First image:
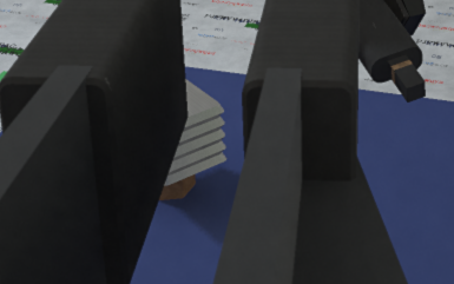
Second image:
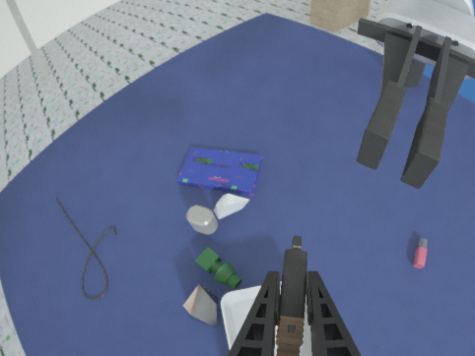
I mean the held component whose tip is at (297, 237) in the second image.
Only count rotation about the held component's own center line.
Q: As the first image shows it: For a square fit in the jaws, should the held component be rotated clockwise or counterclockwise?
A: Clockwise
